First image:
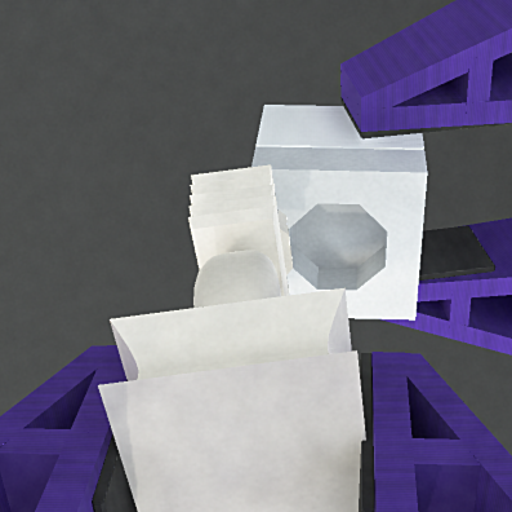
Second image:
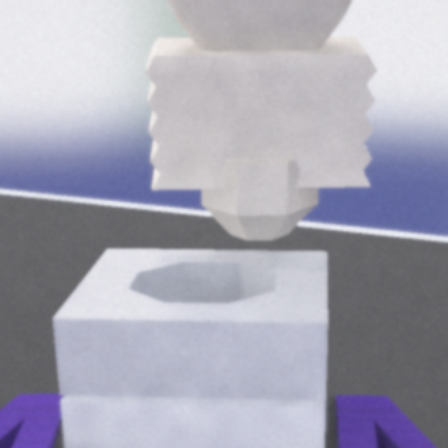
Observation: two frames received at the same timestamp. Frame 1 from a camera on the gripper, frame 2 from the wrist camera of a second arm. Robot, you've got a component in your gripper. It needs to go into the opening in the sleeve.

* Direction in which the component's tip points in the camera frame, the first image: [-0.09, -0.61, 0.79]
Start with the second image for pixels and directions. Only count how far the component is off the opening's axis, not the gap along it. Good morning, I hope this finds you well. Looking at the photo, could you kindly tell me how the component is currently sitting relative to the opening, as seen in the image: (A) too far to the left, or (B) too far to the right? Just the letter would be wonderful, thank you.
B
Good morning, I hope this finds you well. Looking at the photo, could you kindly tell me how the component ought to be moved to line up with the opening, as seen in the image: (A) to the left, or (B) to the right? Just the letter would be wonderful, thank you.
A
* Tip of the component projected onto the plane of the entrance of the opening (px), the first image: (245, 217)
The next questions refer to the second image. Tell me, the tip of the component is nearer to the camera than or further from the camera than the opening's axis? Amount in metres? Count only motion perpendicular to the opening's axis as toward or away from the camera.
Further, 0.0129 m
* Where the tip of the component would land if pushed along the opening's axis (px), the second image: (258, 248)
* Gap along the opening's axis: 0.0020 m
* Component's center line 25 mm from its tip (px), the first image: (246, 321)
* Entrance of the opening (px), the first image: (337, 248)
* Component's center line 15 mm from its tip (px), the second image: (259, 91)
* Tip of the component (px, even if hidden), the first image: (243, 224)
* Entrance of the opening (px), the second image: (204, 281)
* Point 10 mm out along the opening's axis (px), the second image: (201, 180)
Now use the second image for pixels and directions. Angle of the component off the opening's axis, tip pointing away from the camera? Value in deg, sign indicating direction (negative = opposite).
6
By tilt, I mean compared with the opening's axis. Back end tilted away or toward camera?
toward
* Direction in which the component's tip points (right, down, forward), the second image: [0.00, 0.87, 0.50]
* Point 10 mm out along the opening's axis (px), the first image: (336, 284)
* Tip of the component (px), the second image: (258, 230)
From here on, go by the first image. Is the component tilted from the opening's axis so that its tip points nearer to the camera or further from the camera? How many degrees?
Further, 1°
